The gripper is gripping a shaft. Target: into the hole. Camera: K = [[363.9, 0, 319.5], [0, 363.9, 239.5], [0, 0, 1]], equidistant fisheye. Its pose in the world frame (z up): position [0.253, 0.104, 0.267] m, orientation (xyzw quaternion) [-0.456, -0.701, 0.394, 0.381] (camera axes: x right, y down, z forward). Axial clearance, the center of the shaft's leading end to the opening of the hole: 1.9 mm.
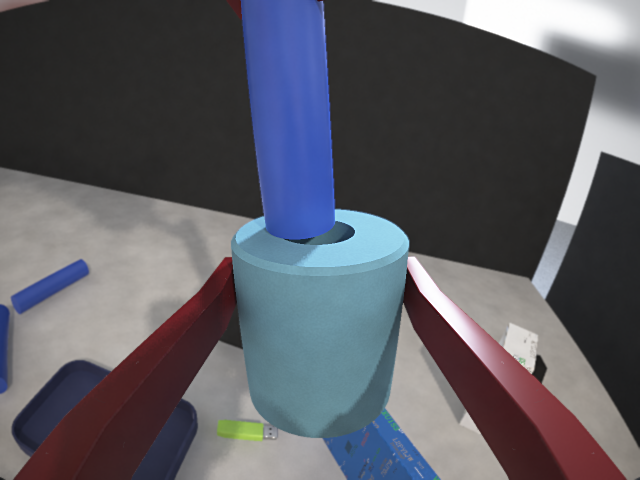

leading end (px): [300, 222]
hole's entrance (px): [316, 230]
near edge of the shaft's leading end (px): [300, 239]
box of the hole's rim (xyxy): [277, 219, 355, 244]
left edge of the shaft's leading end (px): [266, 225]
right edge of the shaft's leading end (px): [335, 220]
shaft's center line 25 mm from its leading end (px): [294, 152]
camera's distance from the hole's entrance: 12.4 cm
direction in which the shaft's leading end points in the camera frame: [0.06, 0.88, 0.47]
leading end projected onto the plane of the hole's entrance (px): [300, 228]
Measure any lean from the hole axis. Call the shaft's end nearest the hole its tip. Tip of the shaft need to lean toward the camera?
Yes
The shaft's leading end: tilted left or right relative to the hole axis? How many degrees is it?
4 degrees right
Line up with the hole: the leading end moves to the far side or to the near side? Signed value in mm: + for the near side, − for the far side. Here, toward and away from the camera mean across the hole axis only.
3
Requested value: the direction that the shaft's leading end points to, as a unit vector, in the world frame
[-0.14, 0.20, -0.97]
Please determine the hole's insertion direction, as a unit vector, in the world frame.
[0.00, 0.18, -0.98]
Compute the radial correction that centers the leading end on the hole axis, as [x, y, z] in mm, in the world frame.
[1.1, 6.0, 1.1]
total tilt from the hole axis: 8 degrees
